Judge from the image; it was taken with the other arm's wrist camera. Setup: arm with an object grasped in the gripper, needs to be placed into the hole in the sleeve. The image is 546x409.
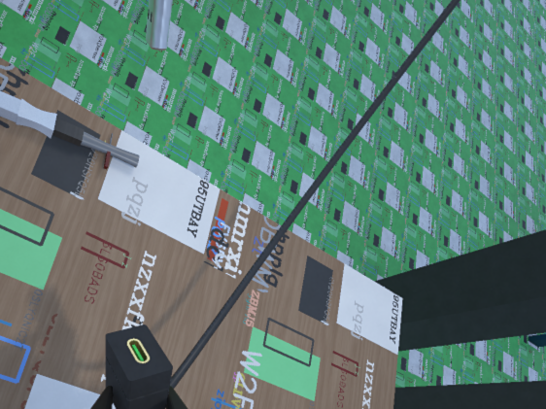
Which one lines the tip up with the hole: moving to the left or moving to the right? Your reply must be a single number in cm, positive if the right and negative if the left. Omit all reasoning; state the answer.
+0.1
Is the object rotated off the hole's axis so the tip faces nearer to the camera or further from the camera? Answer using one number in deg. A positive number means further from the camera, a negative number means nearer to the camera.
-1
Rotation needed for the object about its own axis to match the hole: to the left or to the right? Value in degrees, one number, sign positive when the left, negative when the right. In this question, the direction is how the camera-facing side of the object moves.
-19
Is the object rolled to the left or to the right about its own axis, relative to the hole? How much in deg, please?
Left, 19°
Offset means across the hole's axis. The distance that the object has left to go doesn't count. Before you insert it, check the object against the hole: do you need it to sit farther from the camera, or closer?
Farther
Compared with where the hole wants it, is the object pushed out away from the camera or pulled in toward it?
Pulled in
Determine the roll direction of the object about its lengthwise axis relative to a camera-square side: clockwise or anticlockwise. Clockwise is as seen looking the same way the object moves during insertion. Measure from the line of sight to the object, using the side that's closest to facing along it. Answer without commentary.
Anticlockwise
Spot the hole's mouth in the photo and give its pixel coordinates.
[138, 350]
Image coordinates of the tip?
[155, 45]
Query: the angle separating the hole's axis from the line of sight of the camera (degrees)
44°
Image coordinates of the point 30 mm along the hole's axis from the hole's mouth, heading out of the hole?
[145, 259]
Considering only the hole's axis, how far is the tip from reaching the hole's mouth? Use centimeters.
7.0 cm
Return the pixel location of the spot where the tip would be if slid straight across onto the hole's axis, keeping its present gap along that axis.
[163, 40]
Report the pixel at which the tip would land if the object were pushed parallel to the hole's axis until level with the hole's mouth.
[132, 365]
